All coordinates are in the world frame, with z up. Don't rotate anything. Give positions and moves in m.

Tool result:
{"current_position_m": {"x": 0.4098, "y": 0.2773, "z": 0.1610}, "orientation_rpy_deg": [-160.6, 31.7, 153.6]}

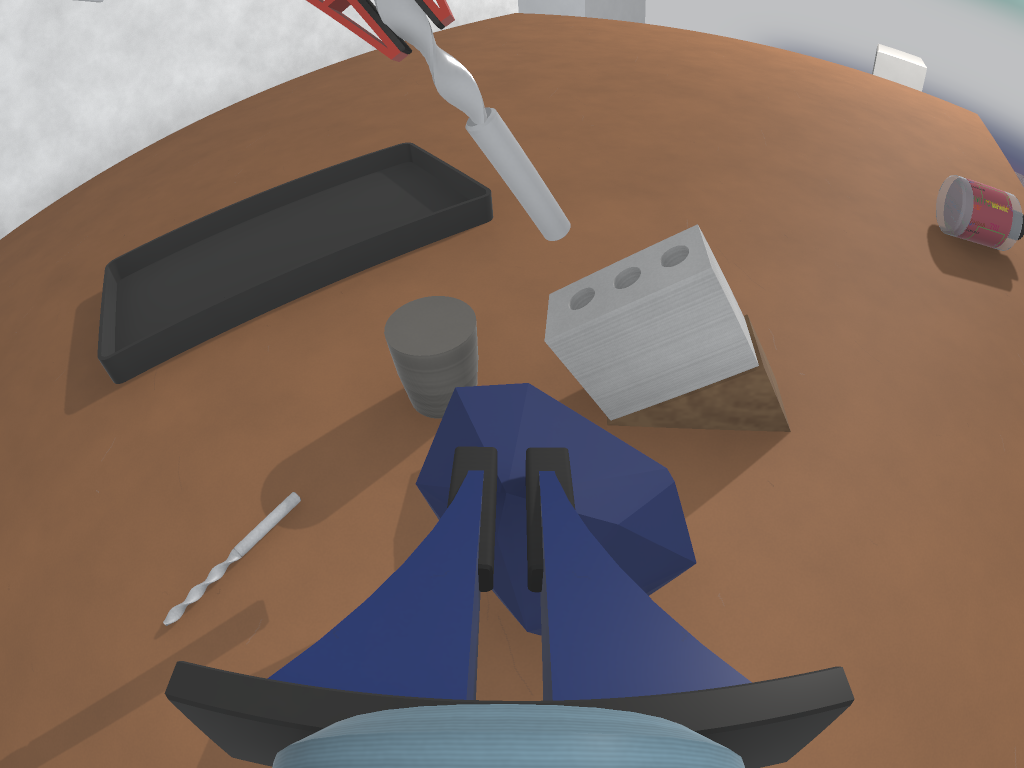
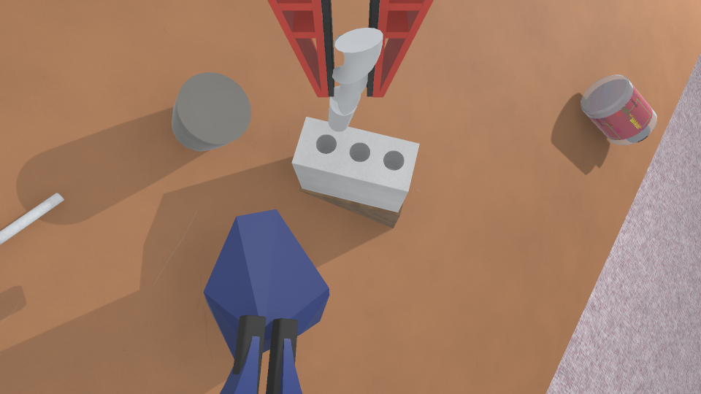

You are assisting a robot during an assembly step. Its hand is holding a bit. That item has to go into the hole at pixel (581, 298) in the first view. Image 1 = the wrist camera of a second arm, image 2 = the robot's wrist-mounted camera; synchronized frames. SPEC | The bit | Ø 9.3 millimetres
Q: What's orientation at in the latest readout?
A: [-160.6, 31.7, 153.6]
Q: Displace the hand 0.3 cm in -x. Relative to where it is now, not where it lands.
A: {"x": -0.0030, "y": 0.0000, "z": 0.0000}
